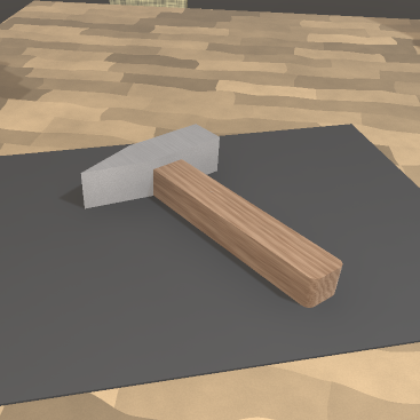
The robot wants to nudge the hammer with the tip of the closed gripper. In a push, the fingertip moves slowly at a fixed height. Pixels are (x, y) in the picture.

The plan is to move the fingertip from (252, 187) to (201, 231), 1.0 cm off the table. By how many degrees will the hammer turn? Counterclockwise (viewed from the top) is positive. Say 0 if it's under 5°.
-32
